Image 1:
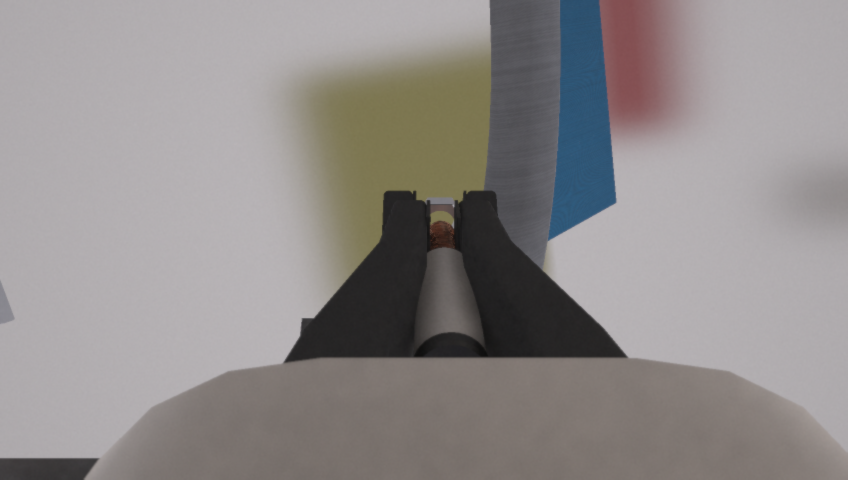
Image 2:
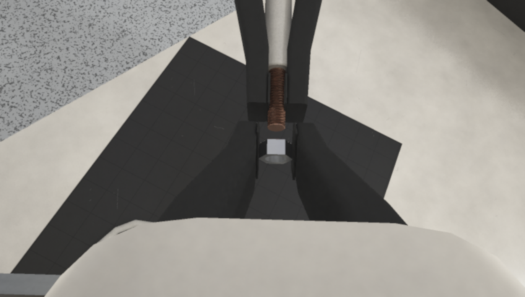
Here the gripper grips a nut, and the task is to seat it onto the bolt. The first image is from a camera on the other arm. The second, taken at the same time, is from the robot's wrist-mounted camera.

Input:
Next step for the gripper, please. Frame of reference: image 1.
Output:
It's lined up and straight, so guide it straight on.
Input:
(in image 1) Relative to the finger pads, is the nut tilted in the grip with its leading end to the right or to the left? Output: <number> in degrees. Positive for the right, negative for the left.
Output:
0
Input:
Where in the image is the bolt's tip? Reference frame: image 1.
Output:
[441, 233]
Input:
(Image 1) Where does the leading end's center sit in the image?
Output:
[440, 224]
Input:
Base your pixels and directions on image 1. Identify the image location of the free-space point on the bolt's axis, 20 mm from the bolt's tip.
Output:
[439, 212]
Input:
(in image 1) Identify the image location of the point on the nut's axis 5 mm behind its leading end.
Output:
[439, 219]
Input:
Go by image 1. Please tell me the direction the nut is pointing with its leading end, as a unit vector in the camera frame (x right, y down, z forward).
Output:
[0.00, 0.35, -0.94]
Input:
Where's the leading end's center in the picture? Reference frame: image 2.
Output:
[275, 144]
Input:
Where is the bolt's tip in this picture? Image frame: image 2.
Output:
[276, 128]
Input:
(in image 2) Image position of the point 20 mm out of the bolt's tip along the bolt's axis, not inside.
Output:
[275, 172]
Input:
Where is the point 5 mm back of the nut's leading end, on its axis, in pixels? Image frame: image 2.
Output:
[275, 155]
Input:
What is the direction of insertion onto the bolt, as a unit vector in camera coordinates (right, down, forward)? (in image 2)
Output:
[0.03, -0.94, 0.34]
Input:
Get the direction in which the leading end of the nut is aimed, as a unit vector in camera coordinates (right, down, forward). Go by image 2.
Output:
[0.03, -0.94, 0.34]
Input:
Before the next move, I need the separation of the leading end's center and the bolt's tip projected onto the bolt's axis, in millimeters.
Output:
7.5
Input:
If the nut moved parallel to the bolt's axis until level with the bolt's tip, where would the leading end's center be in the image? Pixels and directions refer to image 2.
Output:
[276, 128]
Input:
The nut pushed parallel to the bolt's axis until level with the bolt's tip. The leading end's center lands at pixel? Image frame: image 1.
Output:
[440, 233]
